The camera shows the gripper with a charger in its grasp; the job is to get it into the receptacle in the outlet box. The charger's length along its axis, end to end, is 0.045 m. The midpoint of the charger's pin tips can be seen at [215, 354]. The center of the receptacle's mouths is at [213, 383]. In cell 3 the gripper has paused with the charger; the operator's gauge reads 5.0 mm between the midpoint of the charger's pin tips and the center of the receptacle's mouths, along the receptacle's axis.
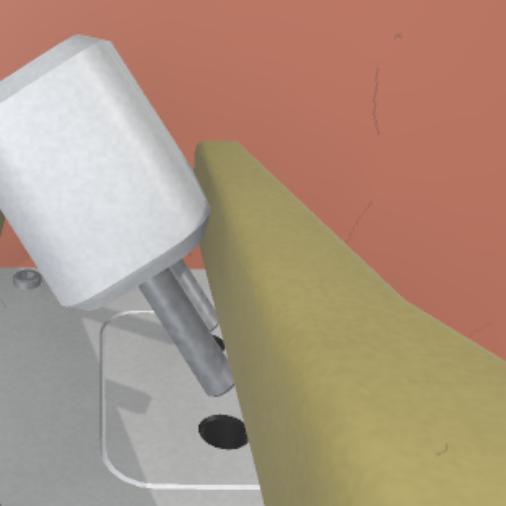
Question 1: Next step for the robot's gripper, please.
Tilt the charger's back end 34° right and 6° to the near side, pivoting on its tip. Shift the charger 1.1 mm to the far side. Then push it straight in.
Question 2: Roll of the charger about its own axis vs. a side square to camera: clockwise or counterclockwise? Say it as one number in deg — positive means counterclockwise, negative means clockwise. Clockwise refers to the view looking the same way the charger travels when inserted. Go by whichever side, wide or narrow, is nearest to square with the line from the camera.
-8
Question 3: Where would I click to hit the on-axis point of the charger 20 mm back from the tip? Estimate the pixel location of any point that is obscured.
[134, 226]
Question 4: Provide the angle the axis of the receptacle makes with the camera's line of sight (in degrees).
56°
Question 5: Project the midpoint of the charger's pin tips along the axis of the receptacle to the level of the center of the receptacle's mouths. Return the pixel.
[214, 388]
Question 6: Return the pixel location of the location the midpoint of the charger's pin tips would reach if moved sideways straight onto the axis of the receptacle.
[214, 350]
